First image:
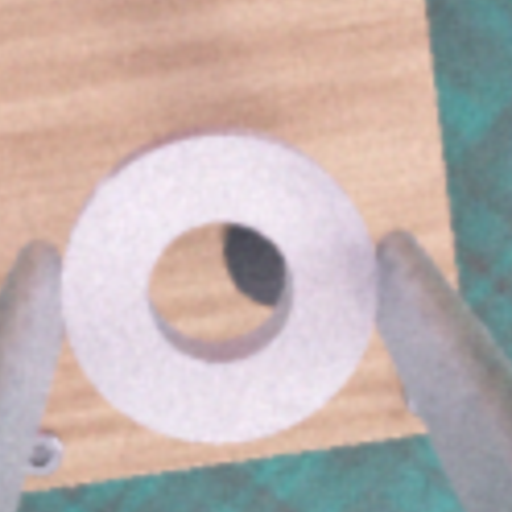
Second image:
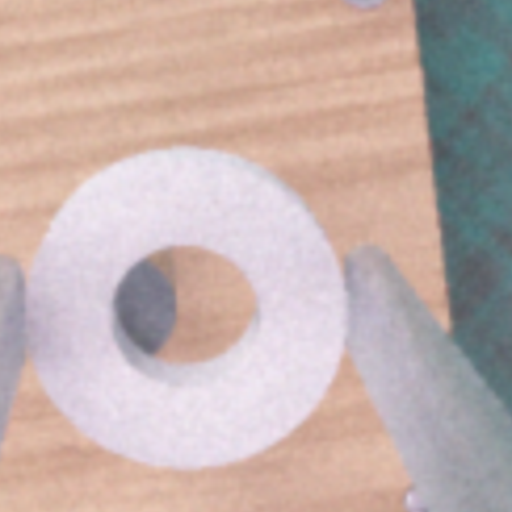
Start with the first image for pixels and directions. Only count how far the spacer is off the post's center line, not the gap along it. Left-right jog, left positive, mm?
-7 mm
